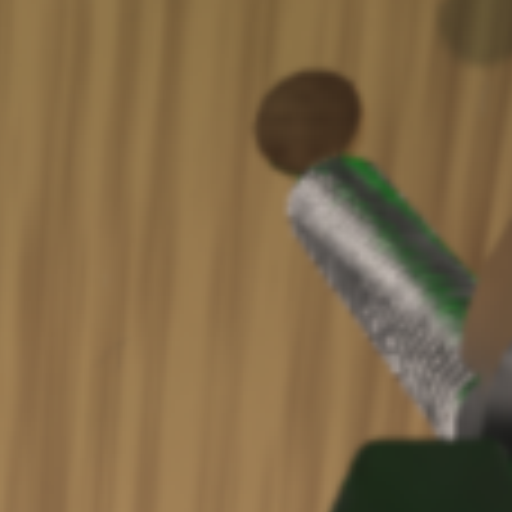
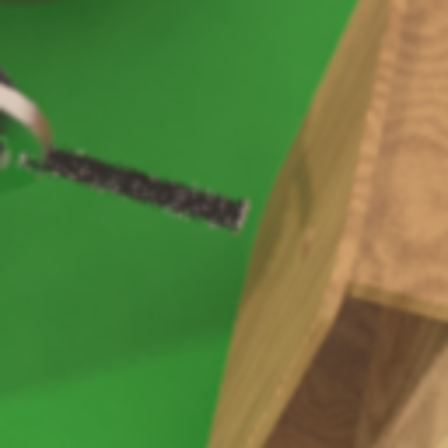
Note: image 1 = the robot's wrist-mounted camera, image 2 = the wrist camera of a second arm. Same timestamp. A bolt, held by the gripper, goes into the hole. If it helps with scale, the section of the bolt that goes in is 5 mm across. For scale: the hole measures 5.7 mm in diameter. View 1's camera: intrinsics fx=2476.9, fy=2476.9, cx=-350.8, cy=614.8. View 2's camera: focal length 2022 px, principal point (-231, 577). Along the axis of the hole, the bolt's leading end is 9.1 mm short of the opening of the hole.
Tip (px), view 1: (337, 202)
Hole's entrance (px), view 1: (310, 124)
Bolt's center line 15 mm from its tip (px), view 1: (414, 299)
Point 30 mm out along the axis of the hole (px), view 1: (435, 300)
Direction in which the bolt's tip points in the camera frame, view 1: [0.03, -0.43, 0.90]
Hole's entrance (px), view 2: (308, 241)
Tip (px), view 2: (242, 217)
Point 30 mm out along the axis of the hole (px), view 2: (85, 184)
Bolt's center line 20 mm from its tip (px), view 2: (95, 173)
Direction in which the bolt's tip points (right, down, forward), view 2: [0.95, 0.31, -0.08]
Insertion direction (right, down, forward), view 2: [0.96, 0.27, -0.07]
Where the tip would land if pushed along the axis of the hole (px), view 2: (311, 235)
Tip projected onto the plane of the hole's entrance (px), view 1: (305, 155)

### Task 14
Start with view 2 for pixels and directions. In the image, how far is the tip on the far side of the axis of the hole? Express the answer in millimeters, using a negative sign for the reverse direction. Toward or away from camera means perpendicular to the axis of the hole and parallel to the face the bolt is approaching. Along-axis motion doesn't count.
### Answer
-1.4

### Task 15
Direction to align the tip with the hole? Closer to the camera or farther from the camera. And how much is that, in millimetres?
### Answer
1.4 mm farther

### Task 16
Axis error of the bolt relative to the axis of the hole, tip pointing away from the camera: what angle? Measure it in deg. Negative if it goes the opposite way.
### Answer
-1

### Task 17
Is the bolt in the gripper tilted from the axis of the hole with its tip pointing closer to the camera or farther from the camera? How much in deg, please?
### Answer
1° closer

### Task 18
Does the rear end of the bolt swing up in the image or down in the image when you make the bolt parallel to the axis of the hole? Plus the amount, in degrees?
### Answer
2° down

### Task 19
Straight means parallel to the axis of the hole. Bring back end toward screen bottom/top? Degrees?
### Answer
Toward screen bottom, 2°
